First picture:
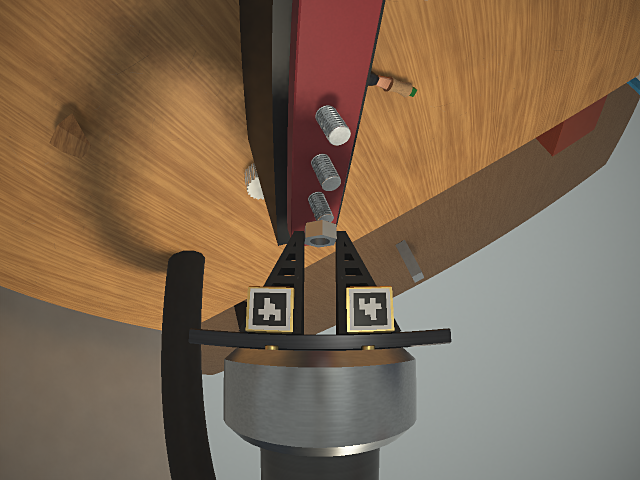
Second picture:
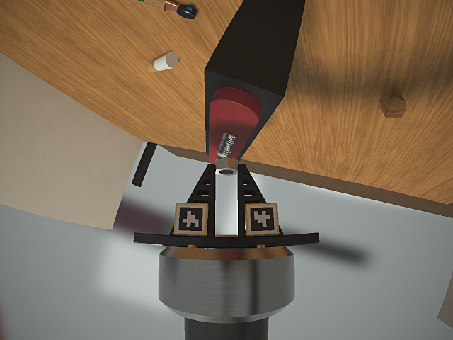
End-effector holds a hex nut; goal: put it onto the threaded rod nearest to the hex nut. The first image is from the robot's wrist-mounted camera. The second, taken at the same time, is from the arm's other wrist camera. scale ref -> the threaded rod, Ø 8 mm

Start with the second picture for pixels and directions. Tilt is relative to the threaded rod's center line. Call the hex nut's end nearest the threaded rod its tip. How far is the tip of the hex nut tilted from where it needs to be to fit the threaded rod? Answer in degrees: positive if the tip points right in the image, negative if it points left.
-17.3°

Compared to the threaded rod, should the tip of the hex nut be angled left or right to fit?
Right.

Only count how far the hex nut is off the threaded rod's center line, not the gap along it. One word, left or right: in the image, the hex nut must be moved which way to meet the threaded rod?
left

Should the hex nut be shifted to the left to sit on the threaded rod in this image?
Yes

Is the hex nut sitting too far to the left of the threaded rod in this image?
No

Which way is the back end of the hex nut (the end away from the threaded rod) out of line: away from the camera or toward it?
Toward it

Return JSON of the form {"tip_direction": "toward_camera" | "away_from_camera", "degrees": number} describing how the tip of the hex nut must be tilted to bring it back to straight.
{"tip_direction": "toward_camera", "degrees": 12.5}
